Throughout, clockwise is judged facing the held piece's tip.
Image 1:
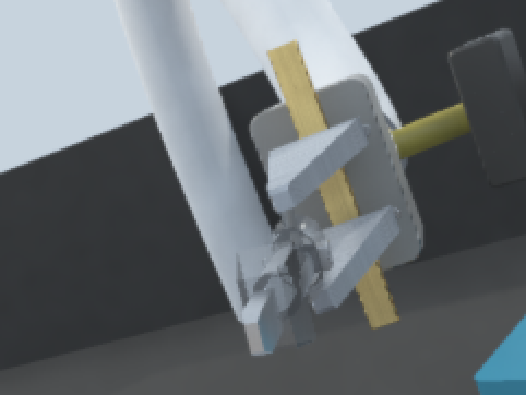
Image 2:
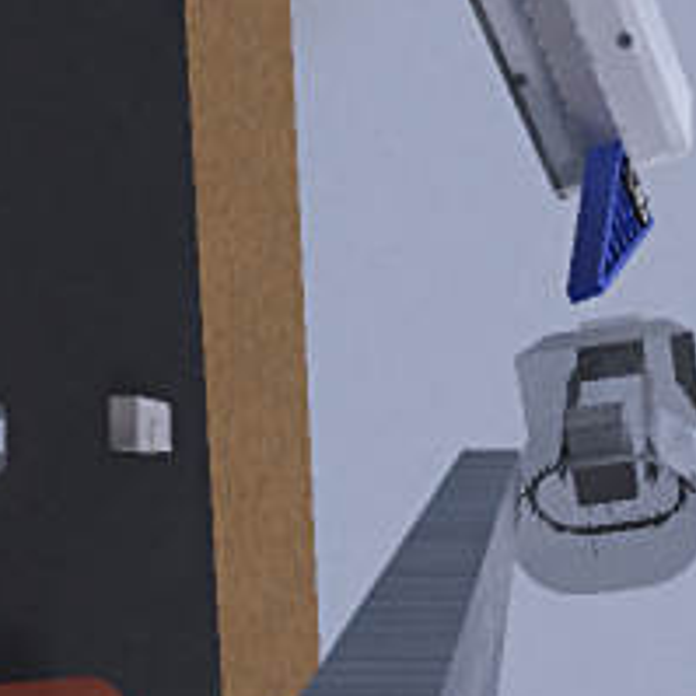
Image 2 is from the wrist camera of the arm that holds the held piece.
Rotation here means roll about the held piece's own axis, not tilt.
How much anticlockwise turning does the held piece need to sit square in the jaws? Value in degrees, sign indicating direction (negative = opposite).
+9
